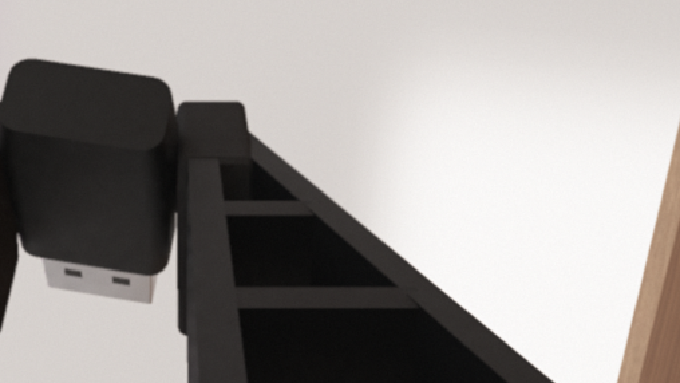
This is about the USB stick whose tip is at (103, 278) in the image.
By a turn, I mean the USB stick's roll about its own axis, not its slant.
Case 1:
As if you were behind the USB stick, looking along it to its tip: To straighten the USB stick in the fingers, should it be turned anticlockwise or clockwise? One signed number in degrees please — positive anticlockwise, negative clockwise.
10.1
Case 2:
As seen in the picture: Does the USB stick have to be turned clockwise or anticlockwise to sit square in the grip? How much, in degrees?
10.1 deg anticlockwise
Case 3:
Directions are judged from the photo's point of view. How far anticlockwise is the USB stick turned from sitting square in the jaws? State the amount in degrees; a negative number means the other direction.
-10.1
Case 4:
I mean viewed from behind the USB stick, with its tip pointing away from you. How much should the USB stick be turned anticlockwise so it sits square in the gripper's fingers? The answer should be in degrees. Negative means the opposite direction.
10.1
